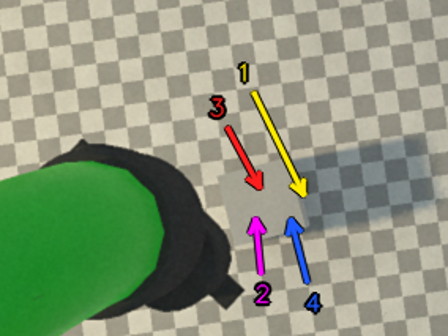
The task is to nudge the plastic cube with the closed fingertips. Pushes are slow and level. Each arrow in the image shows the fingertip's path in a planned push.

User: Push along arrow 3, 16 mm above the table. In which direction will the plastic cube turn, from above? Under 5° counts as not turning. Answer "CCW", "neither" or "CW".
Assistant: neither
